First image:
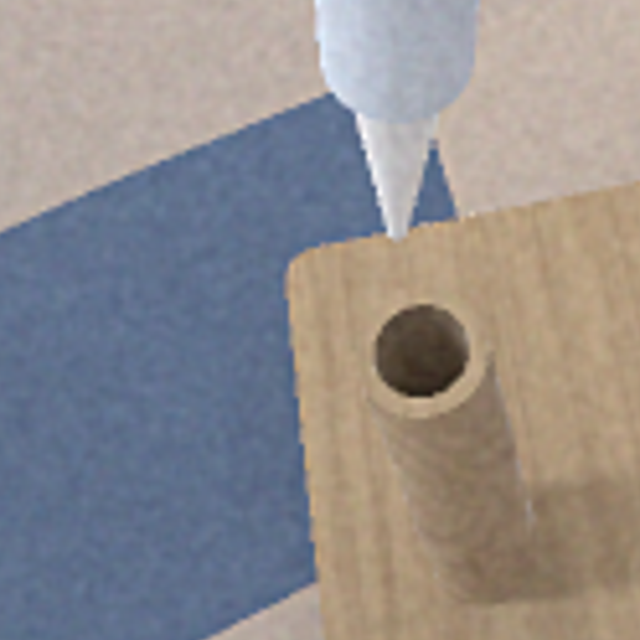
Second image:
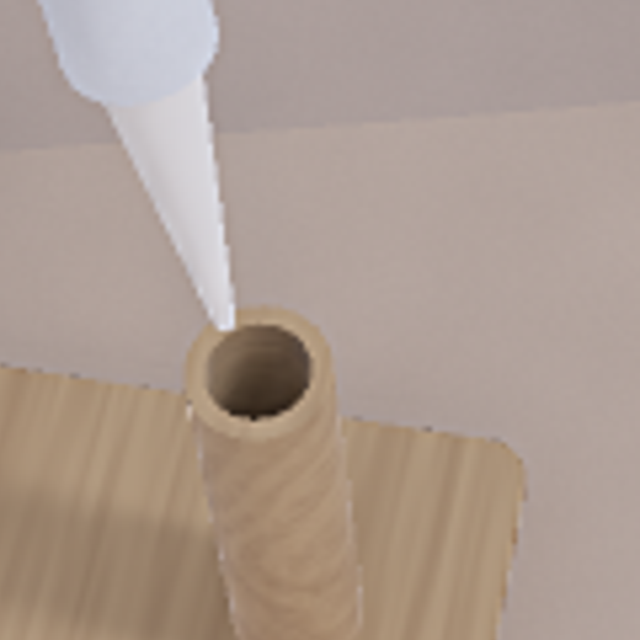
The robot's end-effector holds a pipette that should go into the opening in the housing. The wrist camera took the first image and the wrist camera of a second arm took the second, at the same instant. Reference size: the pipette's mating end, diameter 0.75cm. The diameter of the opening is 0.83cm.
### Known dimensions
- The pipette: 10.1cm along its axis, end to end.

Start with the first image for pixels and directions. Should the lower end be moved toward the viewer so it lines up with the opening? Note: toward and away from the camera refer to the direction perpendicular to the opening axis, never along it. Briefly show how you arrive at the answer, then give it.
The first image: lower end at (397, 231), opening at (421, 350)
The second image: lower end at (225, 322), opening at (258, 371)
Let g be the gap along the axis, d the offset away from the first image's camera, and s the offset to the right in the first image
s ≈ 1.0 mm
In the first image it looks 9.3 mm out along the axis: 0.44 g + 0.9 d - 0.01 s = 9.3
In the second image it looks 3.9 mm out along the axis: 0.47 g - 0.86 d + 0.21 s = 3.9
Solving: g = 14.1 mm, d = 3.4 mm
Answer: yes

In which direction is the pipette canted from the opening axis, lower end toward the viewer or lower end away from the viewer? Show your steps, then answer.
If it were straight, the pipette would be seen about 30° from end-on
It's seen about 22° from end-on
Its upper end leans 30 - 22 = 8° toward the viewer, so its lower end points away from the viewer
Answer: away

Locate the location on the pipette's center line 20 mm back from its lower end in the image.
(397, 122)

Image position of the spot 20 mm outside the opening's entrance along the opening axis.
(385, 237)

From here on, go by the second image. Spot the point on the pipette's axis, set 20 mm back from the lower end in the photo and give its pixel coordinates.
(171, 148)

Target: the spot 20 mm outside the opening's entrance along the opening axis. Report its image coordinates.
(236, 243)

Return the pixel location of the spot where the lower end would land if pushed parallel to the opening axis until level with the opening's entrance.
(241, 410)

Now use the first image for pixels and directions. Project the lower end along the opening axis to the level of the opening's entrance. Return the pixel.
(421, 311)

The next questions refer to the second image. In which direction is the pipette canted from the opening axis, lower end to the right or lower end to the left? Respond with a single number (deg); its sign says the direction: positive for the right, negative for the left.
4

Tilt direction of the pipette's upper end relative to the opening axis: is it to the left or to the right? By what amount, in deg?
4° left
